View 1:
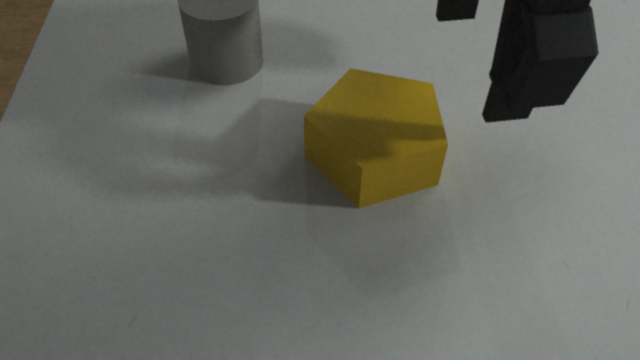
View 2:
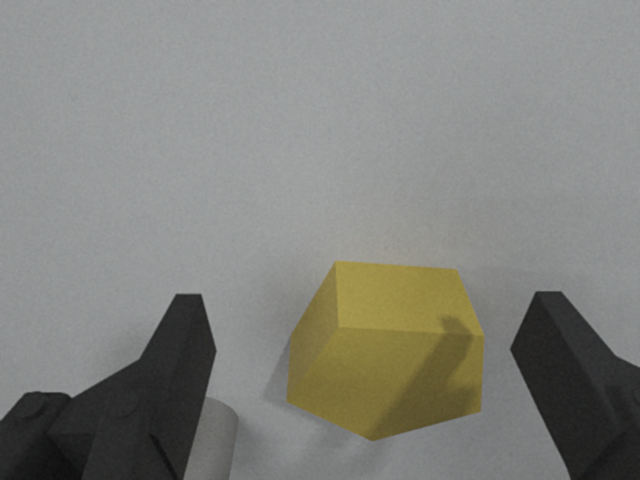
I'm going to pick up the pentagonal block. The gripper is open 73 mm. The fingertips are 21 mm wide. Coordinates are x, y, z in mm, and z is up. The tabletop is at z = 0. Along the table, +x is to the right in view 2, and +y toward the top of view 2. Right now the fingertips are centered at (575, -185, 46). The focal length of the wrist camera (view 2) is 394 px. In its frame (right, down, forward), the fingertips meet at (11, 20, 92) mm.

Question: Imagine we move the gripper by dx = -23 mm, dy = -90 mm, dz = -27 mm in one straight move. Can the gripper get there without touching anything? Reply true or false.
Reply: false

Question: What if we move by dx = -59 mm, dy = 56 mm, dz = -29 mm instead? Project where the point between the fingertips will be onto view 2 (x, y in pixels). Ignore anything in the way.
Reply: (89, 36)

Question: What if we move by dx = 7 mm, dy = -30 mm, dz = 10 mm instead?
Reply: (388, 427)
